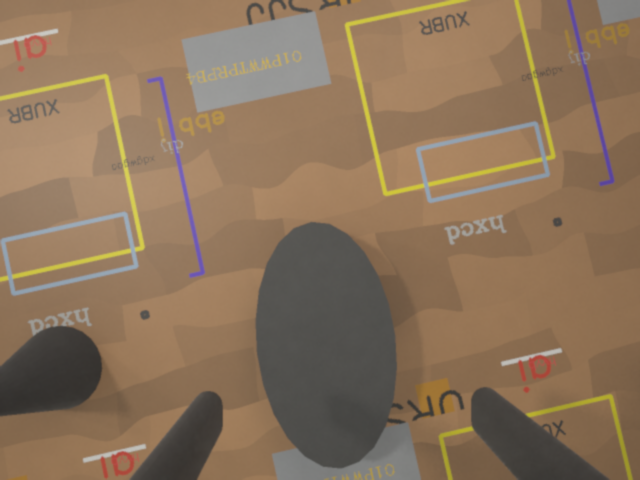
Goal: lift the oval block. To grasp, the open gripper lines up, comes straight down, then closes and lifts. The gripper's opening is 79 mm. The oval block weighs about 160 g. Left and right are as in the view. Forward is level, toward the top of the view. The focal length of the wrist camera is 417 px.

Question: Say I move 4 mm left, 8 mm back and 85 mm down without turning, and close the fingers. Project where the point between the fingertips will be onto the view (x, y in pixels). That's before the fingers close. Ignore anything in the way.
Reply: [325, 365]

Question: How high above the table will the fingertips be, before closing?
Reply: 8 mm

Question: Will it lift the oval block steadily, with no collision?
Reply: Yes
